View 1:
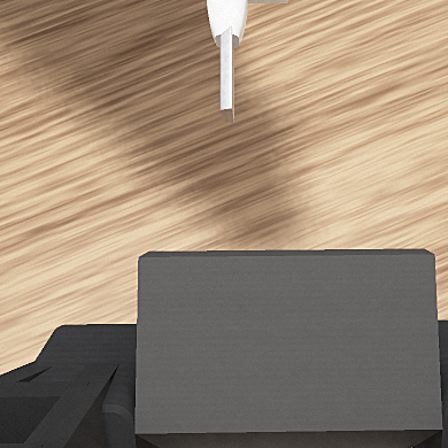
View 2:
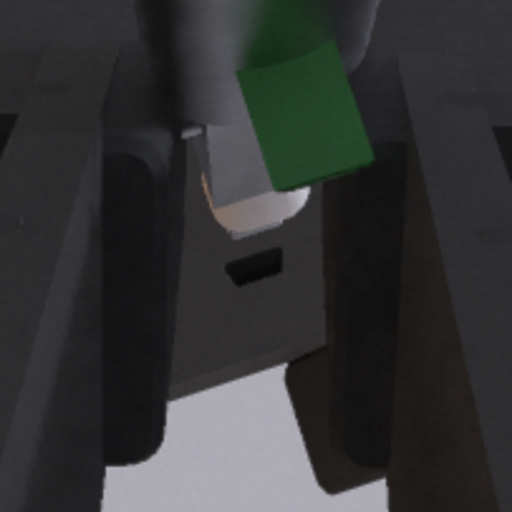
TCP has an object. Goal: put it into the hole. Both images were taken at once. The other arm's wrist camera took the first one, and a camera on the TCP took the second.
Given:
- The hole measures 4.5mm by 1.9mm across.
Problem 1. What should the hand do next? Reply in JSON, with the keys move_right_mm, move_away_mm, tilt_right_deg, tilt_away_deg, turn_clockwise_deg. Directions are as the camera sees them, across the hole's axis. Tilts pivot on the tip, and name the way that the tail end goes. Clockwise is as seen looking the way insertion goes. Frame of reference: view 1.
{"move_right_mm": 0.0, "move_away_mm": -0.2, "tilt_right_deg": 0, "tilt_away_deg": 0, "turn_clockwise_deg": 0}
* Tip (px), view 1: (227, 115)
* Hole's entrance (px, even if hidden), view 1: (227, 307)
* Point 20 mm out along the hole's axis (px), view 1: (227, 137)
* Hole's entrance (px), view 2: (255, 267)
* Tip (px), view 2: (254, 222)
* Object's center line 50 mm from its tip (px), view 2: (259, 27)
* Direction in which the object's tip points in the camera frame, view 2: [-0.05, 0.27, 0.96]
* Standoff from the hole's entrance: 22.7 mm
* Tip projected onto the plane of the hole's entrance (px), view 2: (253, 269)
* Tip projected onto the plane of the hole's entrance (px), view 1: (227, 307)
